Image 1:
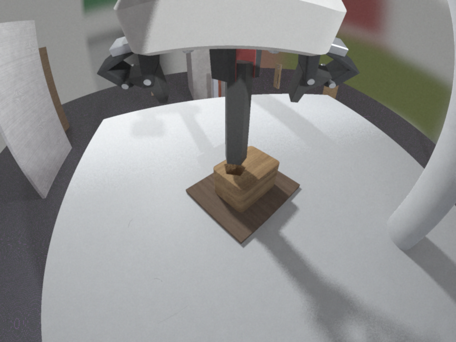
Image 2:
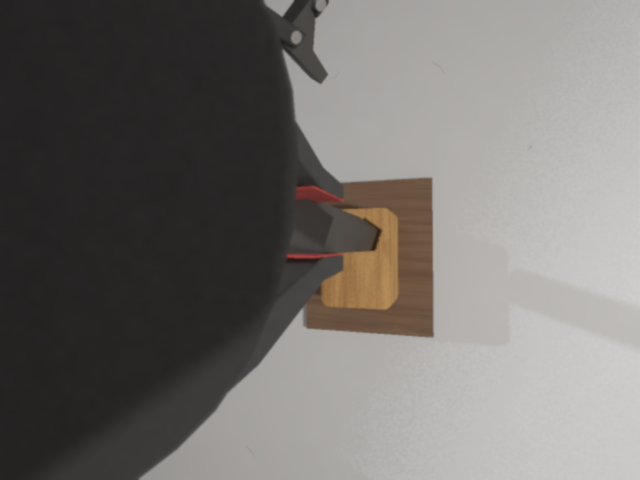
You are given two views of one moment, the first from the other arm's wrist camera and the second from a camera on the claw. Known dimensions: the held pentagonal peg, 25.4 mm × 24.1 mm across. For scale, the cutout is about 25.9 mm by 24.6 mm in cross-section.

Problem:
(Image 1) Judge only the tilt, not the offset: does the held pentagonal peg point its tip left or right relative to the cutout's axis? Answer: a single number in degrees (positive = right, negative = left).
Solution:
0
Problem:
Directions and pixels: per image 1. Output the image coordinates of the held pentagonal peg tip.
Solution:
x=235, y=158
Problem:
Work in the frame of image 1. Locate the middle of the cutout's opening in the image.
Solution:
x=234, y=168
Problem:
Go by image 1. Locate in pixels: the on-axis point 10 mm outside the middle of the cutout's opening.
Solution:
x=235, y=161
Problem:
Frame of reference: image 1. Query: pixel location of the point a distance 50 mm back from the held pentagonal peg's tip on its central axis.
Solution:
x=236, y=119
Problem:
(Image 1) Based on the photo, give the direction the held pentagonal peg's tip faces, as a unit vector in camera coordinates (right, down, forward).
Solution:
[0.00, 0.74, 0.67]
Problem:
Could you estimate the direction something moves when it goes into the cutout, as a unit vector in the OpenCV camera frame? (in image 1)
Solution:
[0.00, 0.74, 0.67]
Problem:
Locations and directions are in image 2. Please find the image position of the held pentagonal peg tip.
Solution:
x=359, y=235
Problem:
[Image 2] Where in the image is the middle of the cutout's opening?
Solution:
x=363, y=236
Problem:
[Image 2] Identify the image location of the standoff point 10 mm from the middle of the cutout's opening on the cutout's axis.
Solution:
x=360, y=235
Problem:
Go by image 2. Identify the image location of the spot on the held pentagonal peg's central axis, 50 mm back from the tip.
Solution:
x=340, y=233
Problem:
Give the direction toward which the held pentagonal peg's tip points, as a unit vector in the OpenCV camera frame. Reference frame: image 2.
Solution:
[0.31, 0.02, 0.95]
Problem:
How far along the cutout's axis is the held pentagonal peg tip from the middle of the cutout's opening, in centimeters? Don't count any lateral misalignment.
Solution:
1.5 cm
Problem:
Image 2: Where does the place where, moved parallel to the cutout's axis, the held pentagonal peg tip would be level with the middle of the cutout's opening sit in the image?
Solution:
x=363, y=236
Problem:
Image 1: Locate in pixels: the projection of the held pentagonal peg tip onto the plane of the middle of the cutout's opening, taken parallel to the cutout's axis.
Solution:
x=234, y=168
